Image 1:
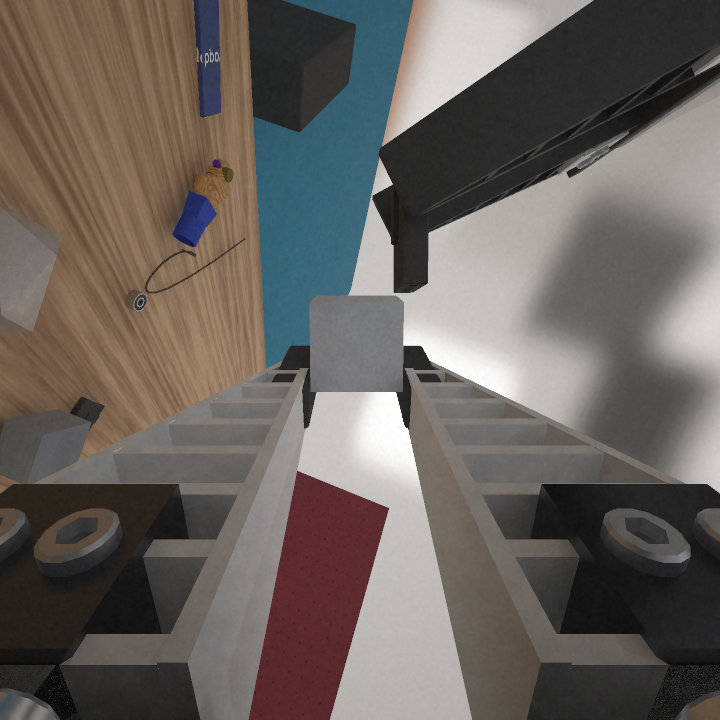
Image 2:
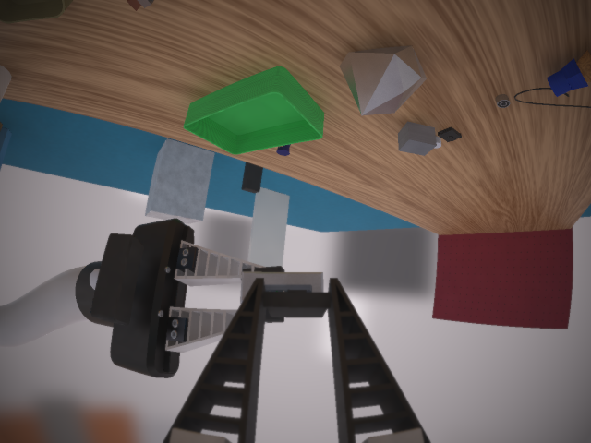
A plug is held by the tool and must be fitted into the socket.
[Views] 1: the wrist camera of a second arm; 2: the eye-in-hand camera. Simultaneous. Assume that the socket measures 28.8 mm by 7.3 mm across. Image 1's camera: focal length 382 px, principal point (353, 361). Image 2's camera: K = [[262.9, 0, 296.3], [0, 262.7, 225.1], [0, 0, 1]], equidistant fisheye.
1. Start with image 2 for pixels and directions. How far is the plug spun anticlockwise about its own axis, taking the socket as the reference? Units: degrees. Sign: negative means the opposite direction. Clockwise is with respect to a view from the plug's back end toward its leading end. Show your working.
Across its leading end, its midline runs from (271, 311) to (322, 312)
Matched to the socket, that would run from (271, 311) to (322, 311)
So it's rolled about 1° clockwise
=> -1
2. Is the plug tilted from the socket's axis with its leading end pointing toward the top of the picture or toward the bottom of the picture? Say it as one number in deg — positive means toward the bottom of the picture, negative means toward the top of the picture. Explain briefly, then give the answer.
Leading end at (297, 312)
20 mm back along its center line: (296, 304)
If it were straight, that would be at (297, 304)
The difference has a component of 0.4 px toward the top of the picture
At about 2.02 px/mm, that's 0.4 / 2.02 = 0.2 mm
Its back end leans asin(0.2 / 20) = 1° that way, so its leading end points toward the bottom of the picture
=> +1
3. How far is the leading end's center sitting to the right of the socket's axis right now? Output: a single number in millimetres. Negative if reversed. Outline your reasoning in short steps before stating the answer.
Leading end at (297, 312), socket at (287, 290)
Gap along the axis ≈ 4.4 mm
Pushed straight in, it lands at (297, 313)
Its miss has a component of 9.8 px to the right
Scale that way ≈ 1.75 px/mm
Offset = 9.8 / 1.75 = 5.6 mm
=> +5.6
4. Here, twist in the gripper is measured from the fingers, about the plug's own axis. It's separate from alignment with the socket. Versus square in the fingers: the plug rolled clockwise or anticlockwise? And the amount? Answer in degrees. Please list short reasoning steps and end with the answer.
Across its leading end, its midline runs from (271, 311) to (322, 312)
Square in the fingers, that would run from (271, 311) to (322, 311)
So it's rolled about 1° clockwise
=> 1° clockwise
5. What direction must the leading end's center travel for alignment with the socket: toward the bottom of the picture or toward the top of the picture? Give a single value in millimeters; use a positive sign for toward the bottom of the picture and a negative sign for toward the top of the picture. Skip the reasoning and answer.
-13.4
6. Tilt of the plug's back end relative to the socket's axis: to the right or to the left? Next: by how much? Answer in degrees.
0°
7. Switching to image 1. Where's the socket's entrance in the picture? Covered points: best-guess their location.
(363, 303)
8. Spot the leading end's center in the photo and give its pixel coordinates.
(408, 289)
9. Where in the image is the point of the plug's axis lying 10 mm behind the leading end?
(408, 254)
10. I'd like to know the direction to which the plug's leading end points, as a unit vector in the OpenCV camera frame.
[0.01, 1.00, 0.10]
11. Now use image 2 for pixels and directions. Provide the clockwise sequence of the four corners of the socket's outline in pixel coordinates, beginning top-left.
(263, 284), (312, 284), (312, 296), (262, 296)
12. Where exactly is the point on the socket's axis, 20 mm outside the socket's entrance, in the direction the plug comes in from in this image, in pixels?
(286, 280)
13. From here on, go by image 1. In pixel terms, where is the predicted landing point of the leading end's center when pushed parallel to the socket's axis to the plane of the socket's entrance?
(408, 304)
